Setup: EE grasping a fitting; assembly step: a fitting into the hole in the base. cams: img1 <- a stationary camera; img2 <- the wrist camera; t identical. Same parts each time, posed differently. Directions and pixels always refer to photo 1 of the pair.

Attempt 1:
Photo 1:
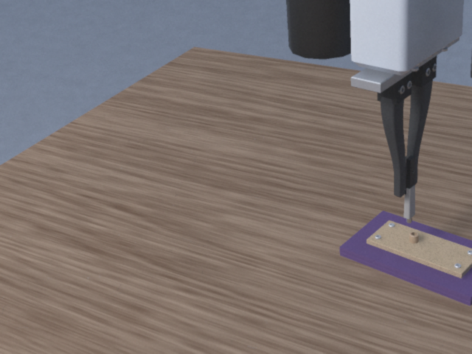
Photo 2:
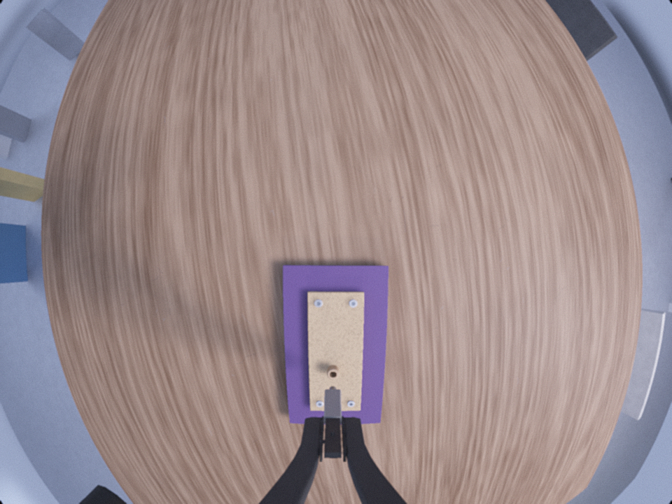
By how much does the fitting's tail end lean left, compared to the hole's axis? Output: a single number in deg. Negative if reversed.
0
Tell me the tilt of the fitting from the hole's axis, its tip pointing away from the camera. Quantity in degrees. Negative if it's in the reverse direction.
0
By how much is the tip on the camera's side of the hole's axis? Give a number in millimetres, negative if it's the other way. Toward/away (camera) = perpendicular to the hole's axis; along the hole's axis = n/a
-2.1
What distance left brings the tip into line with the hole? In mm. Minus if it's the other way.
-3.3
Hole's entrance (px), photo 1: (414, 233)
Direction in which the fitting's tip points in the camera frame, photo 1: [0.09, 0.86, 0.50]

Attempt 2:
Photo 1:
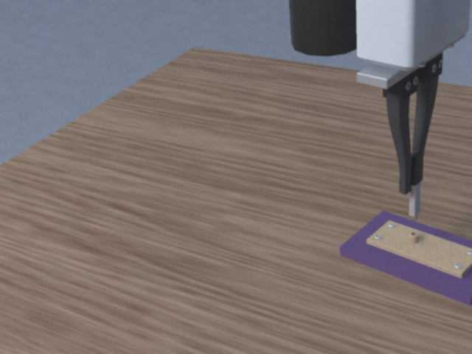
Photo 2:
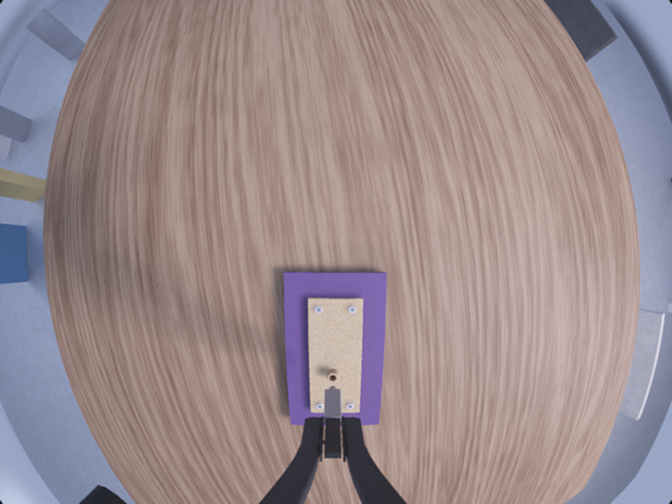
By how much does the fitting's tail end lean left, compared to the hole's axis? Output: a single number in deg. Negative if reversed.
0
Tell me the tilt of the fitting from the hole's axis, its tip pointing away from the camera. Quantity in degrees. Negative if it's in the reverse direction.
0
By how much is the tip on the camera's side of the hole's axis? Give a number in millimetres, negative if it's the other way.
0.0
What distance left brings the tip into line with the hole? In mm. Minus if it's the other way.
0.0
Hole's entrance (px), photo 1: (414, 233)
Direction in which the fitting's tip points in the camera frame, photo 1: [0.09, 0.87, 0.49]

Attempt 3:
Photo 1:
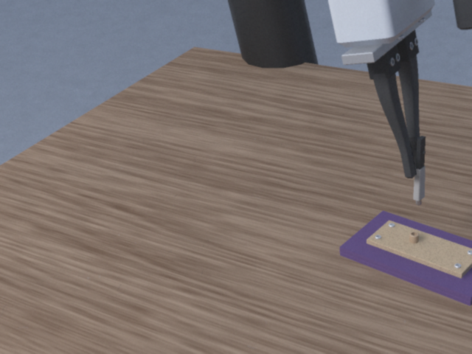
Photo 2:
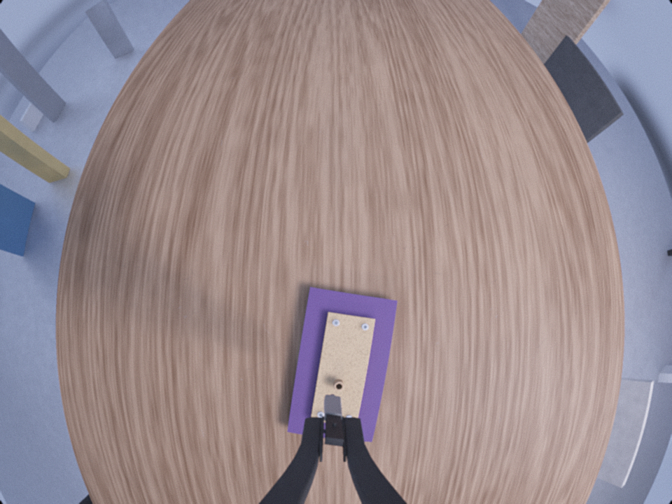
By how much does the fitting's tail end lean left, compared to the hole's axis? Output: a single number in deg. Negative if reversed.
-1
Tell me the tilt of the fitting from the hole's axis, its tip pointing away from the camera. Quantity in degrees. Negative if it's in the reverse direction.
-1
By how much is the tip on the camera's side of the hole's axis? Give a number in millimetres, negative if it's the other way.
-3.9
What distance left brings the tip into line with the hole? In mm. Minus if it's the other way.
2.4
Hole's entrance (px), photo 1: (414, 233)
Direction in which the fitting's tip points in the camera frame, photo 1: [0.07, 0.87, 0.48]
